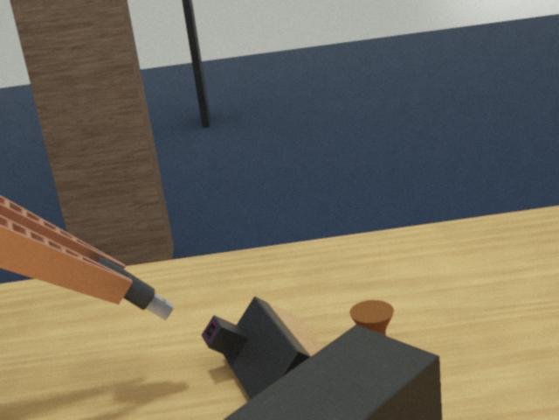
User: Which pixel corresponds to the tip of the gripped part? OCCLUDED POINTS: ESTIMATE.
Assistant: (169, 312)
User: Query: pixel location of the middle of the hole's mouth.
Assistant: (210, 330)
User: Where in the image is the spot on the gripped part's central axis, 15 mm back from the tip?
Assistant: (144, 296)
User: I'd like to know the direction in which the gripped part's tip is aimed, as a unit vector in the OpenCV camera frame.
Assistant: [0.79, 0.55, 0.25]
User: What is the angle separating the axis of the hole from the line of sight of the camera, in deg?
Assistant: 62.5
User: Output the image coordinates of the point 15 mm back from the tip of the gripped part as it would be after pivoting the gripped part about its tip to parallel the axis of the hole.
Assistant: (143, 301)
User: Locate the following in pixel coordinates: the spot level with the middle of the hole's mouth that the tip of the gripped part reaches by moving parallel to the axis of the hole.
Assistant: (210, 330)
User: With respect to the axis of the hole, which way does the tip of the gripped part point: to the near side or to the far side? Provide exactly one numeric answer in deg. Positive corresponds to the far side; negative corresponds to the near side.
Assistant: -12.4
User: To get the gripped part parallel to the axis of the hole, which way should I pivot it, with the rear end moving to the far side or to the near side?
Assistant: near side
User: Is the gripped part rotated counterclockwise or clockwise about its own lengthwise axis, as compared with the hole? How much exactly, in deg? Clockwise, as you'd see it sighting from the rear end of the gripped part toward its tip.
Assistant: Hard to tell from this view: somewhere between 25.0° clockwise and 4.0° counterclockwise. A closer look or another angle would help.
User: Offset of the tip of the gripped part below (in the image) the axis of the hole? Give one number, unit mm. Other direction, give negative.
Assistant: 0
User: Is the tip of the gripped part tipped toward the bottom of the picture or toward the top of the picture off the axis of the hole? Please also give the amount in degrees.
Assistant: 8.2° down
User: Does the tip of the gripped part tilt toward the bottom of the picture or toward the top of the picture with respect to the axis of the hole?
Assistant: down
